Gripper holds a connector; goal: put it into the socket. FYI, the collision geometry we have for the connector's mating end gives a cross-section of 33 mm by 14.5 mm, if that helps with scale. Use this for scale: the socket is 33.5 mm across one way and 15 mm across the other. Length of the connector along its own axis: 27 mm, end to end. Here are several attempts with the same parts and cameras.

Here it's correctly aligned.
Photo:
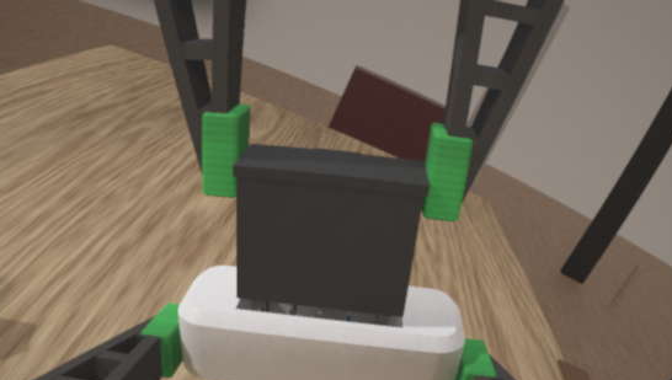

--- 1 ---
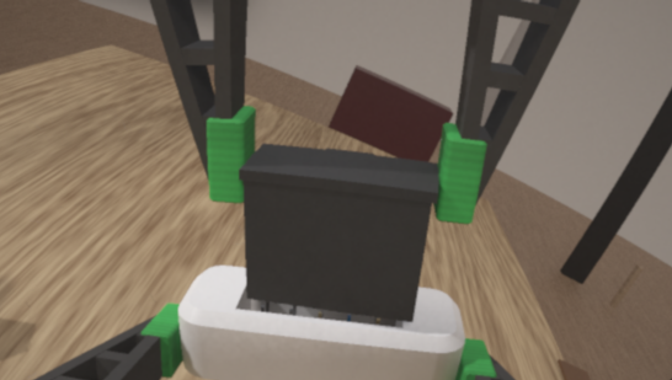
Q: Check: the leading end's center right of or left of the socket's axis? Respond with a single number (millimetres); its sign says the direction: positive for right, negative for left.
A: 2.4
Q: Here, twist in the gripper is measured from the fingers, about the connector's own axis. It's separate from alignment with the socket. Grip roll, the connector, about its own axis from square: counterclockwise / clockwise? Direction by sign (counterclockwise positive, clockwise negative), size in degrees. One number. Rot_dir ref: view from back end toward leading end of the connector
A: -5
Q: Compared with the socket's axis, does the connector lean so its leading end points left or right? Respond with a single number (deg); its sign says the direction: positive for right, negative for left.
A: 1
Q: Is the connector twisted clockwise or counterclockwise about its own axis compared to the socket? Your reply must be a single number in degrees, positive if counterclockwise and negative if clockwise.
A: -5
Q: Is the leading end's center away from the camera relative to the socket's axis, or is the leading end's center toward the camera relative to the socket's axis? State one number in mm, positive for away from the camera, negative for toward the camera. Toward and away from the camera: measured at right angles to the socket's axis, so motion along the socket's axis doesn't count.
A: -0.7
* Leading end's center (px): x=334, y=291
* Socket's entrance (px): x=322, y=299
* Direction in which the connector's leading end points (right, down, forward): [-0.08, 0.83, 0.56]

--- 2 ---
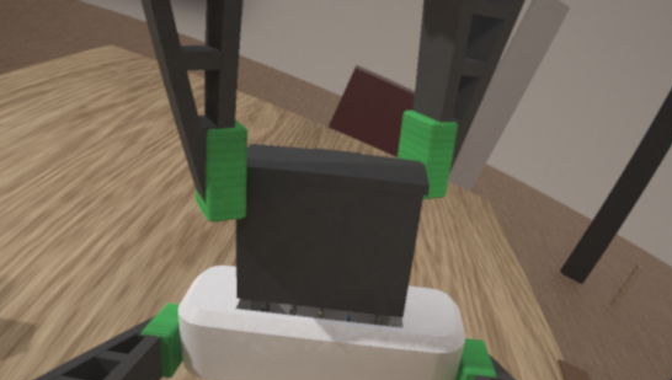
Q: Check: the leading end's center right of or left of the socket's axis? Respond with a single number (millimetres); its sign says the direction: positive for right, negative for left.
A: 0.0
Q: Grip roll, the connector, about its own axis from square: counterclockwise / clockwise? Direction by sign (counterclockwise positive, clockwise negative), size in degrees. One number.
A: -31
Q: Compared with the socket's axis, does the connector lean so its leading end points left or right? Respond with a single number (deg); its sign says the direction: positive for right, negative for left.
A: 0
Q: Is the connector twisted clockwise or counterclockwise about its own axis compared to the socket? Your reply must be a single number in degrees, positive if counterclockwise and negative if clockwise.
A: 0
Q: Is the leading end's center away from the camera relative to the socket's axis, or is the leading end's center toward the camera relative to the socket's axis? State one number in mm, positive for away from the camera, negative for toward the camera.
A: -0.2
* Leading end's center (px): x=322, y=290
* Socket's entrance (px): x=322, y=299
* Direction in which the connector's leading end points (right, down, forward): [-0.10, 0.86, 0.51]

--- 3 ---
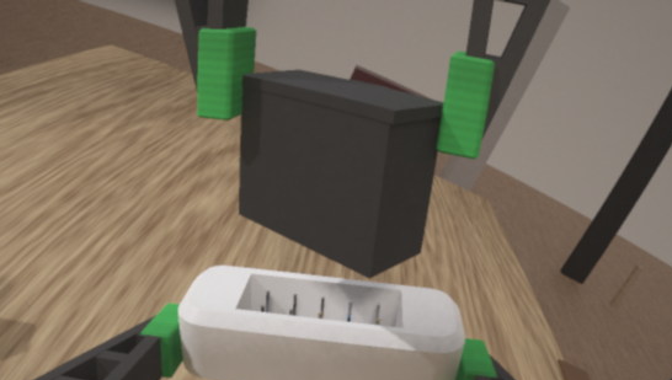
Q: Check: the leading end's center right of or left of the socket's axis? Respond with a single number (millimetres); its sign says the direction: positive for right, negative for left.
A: -0.4
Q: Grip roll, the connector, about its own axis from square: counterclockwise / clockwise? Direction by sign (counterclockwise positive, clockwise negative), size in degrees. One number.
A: -26
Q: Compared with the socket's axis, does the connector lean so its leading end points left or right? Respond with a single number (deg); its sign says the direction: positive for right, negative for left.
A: 0
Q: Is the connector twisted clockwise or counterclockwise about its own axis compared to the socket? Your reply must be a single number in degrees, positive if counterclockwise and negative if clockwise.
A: -38
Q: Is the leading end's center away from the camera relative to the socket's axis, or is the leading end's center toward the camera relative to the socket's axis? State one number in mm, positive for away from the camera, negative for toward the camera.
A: -5.2
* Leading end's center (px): x=325, y=233
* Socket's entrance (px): x=322, y=299
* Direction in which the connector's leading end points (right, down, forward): [-0.10, 0.85, 0.51]

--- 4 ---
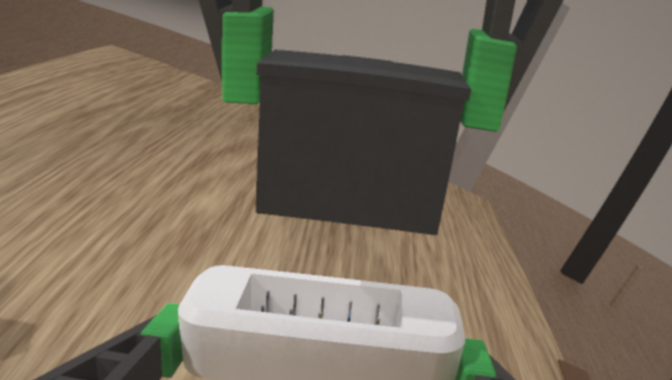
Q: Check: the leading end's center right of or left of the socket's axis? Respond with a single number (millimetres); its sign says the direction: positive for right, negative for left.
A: 3.6
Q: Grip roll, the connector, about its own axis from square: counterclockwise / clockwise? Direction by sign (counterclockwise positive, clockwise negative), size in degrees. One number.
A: 0
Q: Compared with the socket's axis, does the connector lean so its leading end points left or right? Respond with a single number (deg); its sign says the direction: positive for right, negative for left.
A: -1
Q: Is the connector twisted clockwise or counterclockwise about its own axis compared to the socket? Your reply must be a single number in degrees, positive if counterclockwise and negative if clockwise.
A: 0
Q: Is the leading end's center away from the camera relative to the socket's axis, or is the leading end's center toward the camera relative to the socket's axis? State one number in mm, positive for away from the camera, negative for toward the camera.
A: -0.4
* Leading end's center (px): x=348, y=207
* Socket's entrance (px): x=322, y=299
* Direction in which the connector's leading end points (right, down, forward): [-0.11, 0.82, 0.56]

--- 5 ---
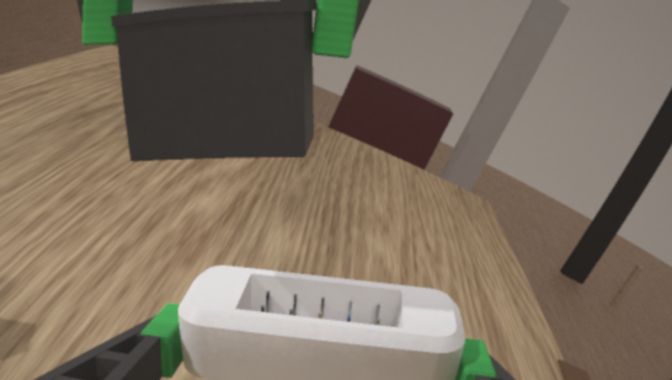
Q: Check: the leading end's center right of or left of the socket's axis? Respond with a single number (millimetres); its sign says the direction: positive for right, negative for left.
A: -20.7
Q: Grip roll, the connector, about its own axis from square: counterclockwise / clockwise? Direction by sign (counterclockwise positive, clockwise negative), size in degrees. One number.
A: -7
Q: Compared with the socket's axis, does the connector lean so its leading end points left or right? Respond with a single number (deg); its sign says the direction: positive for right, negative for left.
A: 5
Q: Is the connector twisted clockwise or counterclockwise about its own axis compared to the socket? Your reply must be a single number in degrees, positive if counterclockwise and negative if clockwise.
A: 1
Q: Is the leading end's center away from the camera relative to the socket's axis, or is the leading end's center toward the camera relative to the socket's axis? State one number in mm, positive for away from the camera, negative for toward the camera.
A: 4.9
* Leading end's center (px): x=224, y=148
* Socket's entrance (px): x=322, y=299
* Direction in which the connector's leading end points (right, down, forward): [-0.01, 0.86, 0.51]

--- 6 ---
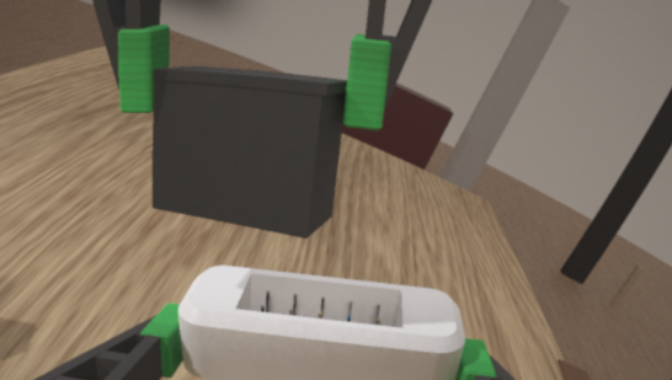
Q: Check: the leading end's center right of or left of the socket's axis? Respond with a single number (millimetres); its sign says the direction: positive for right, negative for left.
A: -17.0
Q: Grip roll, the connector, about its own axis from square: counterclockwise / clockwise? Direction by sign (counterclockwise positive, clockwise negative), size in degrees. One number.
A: -13
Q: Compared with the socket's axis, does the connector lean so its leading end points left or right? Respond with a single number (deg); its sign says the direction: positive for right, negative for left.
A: -2
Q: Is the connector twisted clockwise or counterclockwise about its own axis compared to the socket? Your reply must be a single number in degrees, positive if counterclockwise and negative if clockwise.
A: -13
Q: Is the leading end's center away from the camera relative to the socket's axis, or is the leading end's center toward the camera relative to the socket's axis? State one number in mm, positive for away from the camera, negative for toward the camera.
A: 3.0
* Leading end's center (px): x=241, y=212
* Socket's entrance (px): x=322, y=299
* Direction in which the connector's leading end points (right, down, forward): [-0.12, 0.89, 0.43]
